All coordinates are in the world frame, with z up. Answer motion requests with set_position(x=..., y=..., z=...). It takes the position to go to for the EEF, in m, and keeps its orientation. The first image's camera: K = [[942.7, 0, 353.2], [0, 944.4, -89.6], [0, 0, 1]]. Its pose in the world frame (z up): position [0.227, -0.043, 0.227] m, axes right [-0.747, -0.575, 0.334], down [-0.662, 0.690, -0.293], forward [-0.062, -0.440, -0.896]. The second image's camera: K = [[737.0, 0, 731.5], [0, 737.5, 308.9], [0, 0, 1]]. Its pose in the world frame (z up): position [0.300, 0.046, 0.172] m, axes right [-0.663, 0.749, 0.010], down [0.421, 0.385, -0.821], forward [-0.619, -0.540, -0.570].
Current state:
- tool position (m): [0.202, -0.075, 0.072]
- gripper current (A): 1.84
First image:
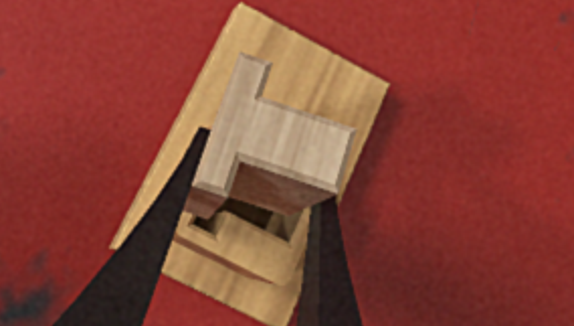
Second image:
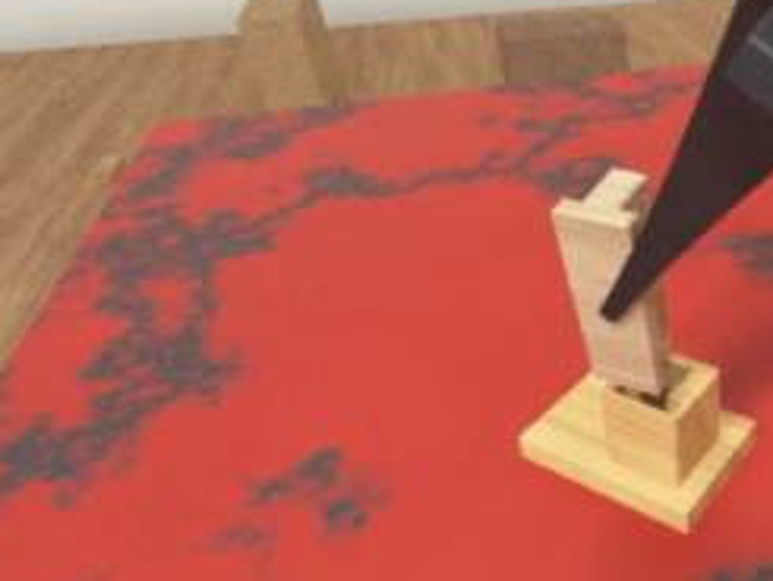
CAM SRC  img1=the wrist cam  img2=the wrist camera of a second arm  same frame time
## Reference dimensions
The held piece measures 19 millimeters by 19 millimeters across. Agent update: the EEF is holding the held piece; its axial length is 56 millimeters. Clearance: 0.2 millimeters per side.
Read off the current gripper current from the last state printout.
1.84 A
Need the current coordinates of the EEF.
[0.202, -0.075, 0.072]
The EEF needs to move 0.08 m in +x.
set_position(x=0.282, y=-0.075, z=0.072)
